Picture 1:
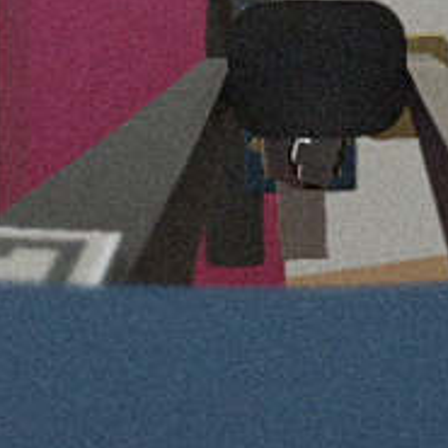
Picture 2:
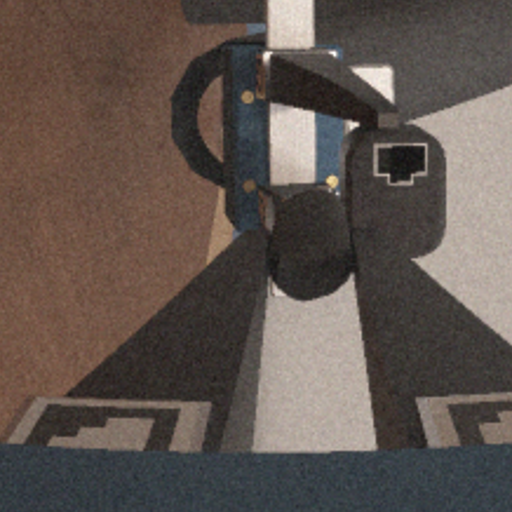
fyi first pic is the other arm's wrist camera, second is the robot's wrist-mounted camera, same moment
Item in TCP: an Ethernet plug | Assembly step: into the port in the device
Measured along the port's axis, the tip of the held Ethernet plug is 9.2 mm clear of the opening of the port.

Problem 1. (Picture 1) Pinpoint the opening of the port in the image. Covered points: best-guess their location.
(362, 55)
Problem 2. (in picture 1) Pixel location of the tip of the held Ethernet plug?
(321, 158)
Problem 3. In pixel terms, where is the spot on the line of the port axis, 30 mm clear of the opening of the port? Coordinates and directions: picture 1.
(355, 47)
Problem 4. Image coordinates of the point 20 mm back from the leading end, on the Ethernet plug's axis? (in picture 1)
(316, 146)
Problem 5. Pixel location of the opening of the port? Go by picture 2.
(400, 159)
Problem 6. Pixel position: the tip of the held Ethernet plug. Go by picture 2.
(310, 204)
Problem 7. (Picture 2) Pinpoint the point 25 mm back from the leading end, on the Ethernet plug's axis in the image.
(310, 231)
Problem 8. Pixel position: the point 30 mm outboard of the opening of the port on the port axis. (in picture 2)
(419, 178)
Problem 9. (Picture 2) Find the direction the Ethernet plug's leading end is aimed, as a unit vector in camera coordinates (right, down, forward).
[-0.03, -0.07, 1.00]
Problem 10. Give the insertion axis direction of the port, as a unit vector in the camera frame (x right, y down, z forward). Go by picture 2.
[-0.06, -0.03, 1.00]
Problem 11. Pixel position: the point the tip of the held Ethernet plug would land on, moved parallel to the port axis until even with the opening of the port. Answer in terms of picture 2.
(308, 197)
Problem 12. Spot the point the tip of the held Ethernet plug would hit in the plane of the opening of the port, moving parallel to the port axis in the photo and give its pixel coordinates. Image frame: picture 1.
(321, 166)
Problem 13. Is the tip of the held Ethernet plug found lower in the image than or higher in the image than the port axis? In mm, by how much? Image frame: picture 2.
9.1 mm lower
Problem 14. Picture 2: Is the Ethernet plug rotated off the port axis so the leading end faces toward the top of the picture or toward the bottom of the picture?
up
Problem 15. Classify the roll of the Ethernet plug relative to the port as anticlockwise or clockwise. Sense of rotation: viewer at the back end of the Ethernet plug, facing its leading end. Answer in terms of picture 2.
anticlockwise
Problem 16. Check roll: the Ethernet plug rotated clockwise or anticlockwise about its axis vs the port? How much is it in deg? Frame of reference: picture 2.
17° anticlockwise
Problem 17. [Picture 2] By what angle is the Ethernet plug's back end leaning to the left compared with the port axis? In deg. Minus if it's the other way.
2
